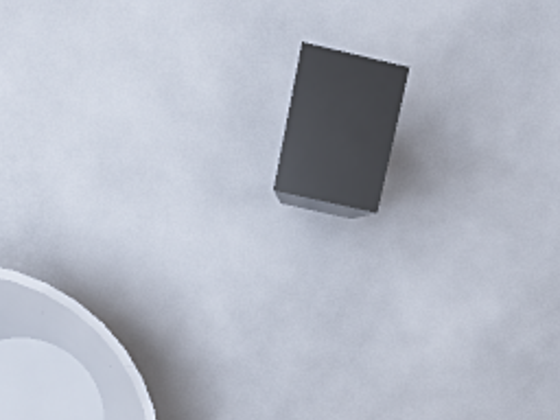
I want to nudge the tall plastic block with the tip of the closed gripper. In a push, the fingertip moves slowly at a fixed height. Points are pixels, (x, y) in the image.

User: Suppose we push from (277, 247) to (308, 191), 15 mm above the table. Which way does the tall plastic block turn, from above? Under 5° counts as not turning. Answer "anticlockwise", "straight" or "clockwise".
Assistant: straight
